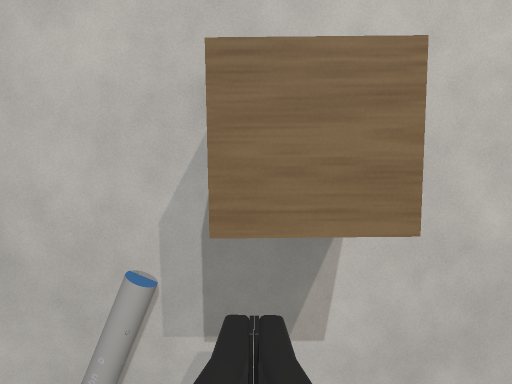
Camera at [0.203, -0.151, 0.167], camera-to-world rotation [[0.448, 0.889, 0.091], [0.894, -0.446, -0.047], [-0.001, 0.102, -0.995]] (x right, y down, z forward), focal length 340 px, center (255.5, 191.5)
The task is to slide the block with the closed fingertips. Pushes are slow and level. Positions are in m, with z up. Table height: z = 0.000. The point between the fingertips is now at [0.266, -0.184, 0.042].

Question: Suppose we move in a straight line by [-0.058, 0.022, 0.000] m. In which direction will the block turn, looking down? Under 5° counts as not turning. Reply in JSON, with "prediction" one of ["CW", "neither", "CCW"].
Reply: {"prediction": "CW"}
